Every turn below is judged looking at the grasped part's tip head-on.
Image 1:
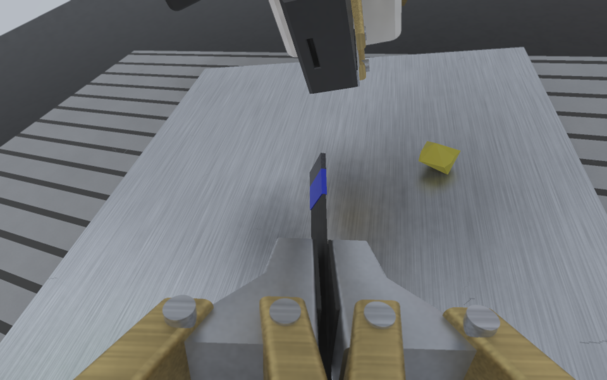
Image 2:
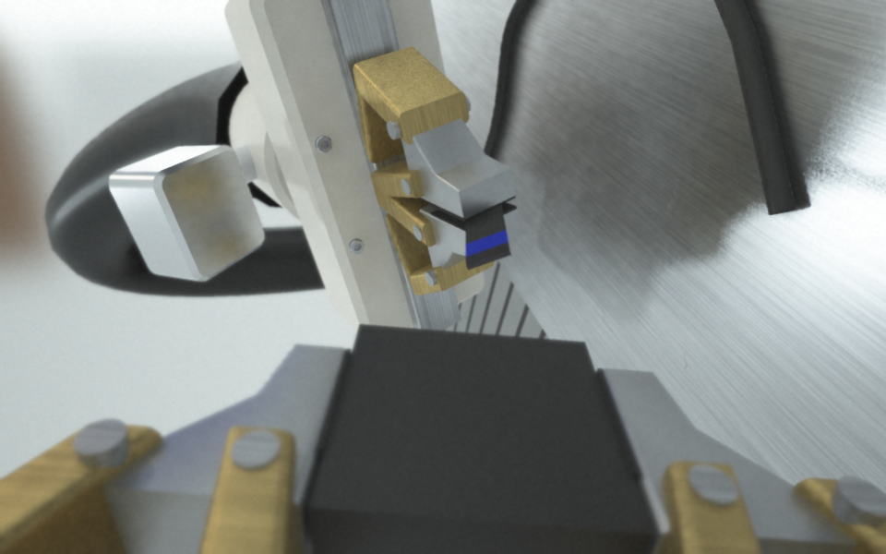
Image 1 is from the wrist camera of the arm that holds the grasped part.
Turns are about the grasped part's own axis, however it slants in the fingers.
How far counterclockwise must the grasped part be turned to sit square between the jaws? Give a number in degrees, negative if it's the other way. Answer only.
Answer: -11
